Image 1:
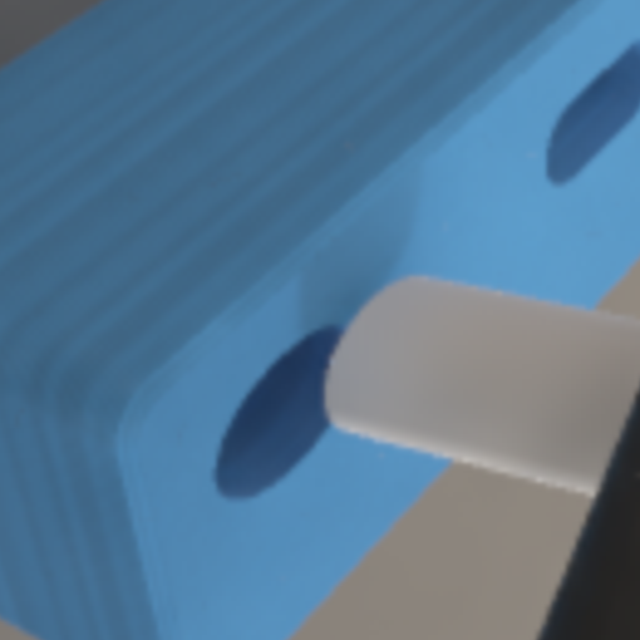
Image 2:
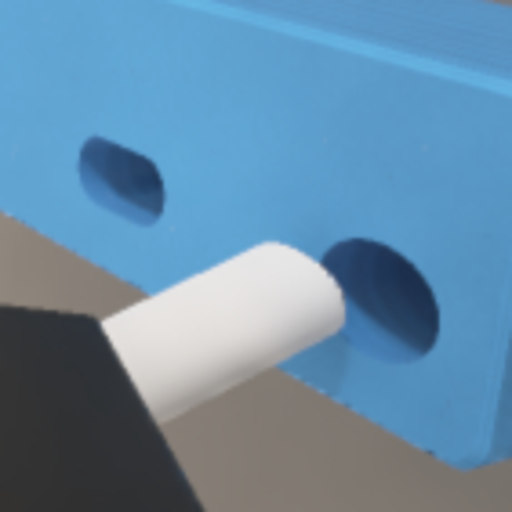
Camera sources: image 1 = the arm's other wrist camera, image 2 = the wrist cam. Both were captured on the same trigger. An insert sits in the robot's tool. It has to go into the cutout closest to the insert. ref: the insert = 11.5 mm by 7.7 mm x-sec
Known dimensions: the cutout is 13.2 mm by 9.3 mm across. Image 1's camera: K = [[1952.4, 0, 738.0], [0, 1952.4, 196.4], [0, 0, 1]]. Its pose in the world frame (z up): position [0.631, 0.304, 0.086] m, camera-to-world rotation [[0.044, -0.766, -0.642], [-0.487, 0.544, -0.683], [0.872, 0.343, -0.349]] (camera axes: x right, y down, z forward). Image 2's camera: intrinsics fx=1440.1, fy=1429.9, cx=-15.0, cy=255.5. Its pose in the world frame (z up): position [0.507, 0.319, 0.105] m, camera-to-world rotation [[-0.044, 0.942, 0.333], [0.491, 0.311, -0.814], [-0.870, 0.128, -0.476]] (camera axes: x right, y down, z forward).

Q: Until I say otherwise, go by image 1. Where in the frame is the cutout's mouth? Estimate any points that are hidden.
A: [289, 411]
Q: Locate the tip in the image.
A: [377, 350]
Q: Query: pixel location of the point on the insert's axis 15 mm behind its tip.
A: [576, 396]
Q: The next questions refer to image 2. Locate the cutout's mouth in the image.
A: [375, 300]
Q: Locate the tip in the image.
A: [301, 286]
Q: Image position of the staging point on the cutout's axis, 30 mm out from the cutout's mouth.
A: [42, 364]
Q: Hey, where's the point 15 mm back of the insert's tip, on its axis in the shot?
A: [151, 361]
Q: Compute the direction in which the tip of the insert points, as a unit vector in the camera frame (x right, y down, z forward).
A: [0.85, -0.38, 0.38]
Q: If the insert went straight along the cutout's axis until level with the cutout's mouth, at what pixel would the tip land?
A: [318, 283]
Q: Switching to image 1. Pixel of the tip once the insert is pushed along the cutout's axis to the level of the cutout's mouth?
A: [354, 339]
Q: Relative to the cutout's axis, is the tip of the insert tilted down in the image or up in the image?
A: down
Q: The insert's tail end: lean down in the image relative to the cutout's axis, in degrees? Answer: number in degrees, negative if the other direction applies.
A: -9
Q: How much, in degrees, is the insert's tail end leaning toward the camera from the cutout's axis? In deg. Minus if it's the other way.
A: +13
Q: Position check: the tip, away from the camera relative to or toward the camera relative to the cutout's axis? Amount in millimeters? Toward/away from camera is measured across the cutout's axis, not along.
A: away, 3.1 mm
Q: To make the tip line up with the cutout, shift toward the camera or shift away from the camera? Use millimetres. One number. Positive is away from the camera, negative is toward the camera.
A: -3.1
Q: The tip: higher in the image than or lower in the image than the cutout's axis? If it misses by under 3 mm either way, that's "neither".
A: higher
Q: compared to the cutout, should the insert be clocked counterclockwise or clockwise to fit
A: clockwise
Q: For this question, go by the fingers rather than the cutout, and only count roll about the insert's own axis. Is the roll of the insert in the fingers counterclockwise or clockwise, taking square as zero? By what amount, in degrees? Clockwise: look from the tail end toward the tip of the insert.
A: counterclockwise, 17°
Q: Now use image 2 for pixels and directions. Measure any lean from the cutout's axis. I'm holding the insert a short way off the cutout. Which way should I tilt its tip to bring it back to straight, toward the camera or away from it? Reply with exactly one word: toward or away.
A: away
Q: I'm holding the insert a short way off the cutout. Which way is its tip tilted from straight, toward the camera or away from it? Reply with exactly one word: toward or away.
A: toward
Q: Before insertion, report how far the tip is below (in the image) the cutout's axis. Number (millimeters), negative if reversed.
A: -2.2
